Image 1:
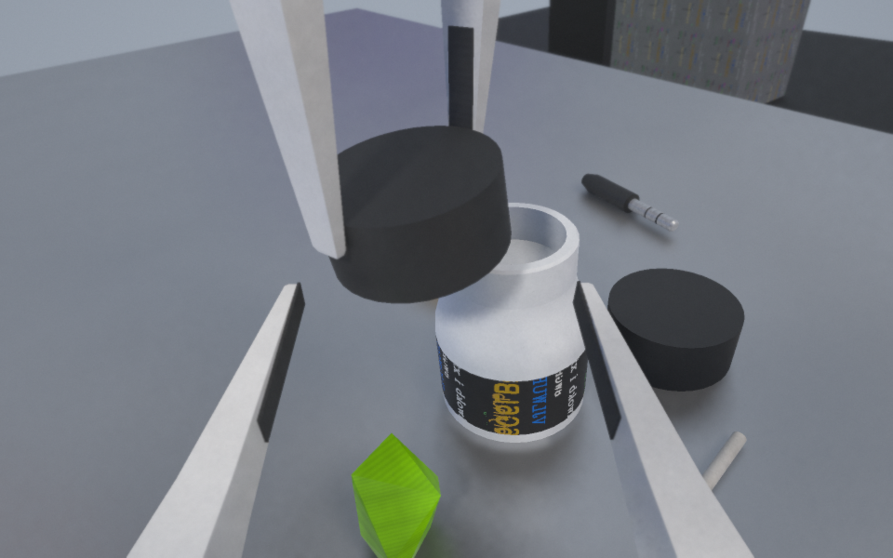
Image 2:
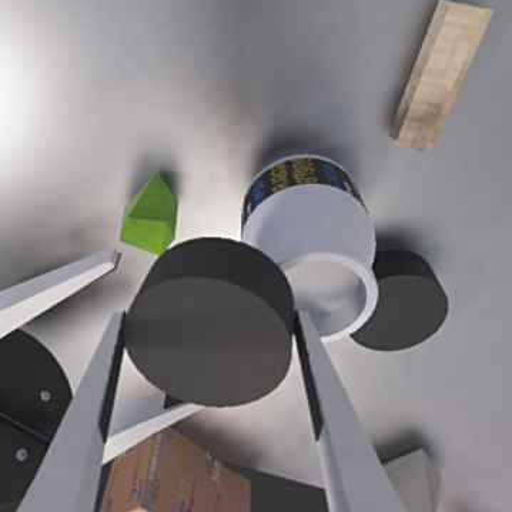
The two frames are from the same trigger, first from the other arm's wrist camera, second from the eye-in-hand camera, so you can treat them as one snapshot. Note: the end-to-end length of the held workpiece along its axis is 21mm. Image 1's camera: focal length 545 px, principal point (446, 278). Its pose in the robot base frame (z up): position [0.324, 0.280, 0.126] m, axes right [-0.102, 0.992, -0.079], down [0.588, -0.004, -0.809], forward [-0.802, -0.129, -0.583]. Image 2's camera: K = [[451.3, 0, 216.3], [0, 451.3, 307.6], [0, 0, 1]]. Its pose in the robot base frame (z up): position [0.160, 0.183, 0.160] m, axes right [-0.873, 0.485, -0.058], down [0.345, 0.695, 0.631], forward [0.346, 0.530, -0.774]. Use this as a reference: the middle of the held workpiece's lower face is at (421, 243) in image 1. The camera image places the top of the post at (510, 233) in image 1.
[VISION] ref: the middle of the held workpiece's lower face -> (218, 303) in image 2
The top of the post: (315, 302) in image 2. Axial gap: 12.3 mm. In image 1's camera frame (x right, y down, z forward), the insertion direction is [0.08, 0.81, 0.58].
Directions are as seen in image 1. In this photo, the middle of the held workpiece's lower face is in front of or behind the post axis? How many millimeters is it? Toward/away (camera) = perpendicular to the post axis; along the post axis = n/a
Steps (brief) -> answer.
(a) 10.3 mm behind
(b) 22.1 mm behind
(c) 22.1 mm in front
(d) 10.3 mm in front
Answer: Image 1: leading end at (421, 243), post at (510, 233)
Image 2: leading end at (218, 303), post at (315, 302)
Let g be the gap along the axis, d the offset away from image 1's camera, and s the offset to the right in image 1
s ≈ -24.7 mm
In image 1 it looks -1.9 mm out along the axis: 0.85 g + 0.52 d + 0.05 s = -1.9
In image 2 it looks -28.9 mm across the axis (right is positive): 0.94 d + 0.33 s = -28.9
Solving: g = 12.7 mm, d = -22.1 mm
Answer: c

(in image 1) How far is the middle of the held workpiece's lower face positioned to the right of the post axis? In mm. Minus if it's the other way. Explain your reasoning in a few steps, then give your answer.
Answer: Leading end at (421, 243), post at (510, 233)
Gap along the axis ≈ 12.3 mm
Pushed straight on, it lands at (426, 281)
Its miss has a component of 86.8 px to the left
Scale that way ≈ 3.52 px/mm
Offset = 86.8 / 3.52 = 24.7 mm
Answer: -24.7

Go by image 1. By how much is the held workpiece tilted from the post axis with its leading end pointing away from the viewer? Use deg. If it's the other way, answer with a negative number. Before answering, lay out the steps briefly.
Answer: If it were straight, the held workpiece would be seen about 58° from end-on
It's seen about 55° from end-on
Its tail end leans 58 - 55 = 3° toward the viewer, so its leading end points away from the viewer
Answer: +3

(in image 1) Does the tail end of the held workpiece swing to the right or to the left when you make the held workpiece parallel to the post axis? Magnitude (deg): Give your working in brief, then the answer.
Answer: Leading end at (421, 243)
20 mm back along its center line: (404, 174)
If it were straight, that would be at (412, 171)
The difference has a component of 7.9 px to the left
At about 4.26 px/mm, that's 7.9 / 4.26 = 1.9 mm
Its tail end leans asin(1.9 / 20) = 5° that way, so its leading end points to the right
Answer: Right, 5°

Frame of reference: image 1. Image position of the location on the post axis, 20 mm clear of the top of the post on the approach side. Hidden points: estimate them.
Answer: (509, 172)

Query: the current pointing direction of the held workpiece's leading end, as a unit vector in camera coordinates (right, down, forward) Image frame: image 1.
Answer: [0.17, 0.76, 0.63]

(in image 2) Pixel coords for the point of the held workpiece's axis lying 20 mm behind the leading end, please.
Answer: (206, 346)

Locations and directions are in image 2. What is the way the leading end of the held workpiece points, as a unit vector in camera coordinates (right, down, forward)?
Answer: [0.16, -0.59, 0.79]

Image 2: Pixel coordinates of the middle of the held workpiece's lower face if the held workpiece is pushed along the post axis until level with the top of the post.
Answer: (220, 280)

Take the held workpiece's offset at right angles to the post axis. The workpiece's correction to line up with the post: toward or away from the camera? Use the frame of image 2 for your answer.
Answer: Away

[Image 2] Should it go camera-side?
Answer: No.
